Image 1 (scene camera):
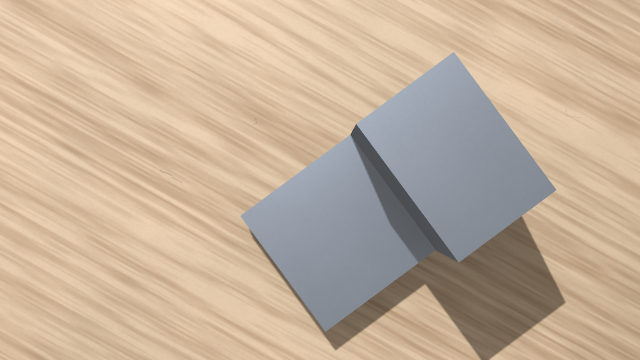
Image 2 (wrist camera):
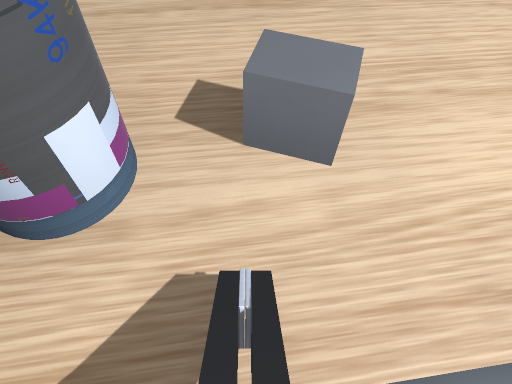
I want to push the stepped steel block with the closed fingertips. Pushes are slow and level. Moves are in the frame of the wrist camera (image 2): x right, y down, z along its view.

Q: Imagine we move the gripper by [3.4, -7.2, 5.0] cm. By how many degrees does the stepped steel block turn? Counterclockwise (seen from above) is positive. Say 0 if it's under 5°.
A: 24

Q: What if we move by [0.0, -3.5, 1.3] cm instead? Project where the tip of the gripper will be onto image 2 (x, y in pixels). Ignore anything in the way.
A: [246, 183]

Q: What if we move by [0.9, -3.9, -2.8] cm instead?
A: [276, 161]

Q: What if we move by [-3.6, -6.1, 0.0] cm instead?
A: [137, 102]

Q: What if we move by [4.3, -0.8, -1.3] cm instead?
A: [391, 270]
